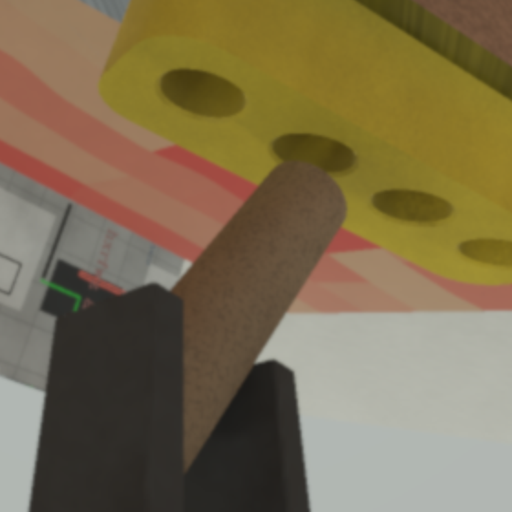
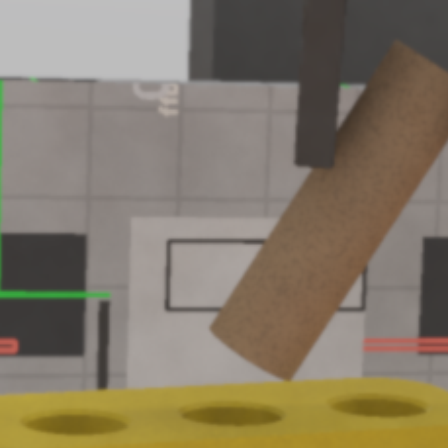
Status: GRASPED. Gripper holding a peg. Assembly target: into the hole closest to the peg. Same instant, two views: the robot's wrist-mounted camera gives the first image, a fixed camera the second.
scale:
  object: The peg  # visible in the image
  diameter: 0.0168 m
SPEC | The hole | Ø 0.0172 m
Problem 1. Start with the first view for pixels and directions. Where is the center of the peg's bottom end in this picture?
[305, 198]

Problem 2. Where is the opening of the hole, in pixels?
[312, 156]

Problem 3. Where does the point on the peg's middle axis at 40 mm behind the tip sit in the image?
[197, 345]

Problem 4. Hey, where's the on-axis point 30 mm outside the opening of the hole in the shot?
[287, 299]

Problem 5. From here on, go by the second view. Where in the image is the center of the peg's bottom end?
[250, 353]

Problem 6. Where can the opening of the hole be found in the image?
[231, 413]

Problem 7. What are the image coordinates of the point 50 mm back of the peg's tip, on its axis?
[410, 108]

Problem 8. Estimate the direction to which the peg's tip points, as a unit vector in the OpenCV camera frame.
[-0.54, 0.83, 0.09]

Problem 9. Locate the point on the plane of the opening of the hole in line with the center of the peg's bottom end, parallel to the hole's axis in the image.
[248, 416]

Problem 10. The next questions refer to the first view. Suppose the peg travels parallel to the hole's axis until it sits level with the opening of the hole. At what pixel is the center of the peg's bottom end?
[313, 149]

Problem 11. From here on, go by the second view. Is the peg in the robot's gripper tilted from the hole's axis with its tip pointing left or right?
Left

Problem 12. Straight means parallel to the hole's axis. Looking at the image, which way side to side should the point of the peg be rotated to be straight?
Right

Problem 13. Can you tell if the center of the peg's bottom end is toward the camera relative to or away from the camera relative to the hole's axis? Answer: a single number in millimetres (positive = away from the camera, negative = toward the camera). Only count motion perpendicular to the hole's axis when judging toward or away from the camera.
-1.9

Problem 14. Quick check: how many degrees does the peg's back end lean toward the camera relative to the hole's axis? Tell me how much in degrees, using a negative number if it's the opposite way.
-1

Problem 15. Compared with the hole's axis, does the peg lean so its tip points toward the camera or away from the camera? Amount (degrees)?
Toward, 1 deg

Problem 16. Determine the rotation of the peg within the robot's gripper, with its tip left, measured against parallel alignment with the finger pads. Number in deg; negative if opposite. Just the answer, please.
+29
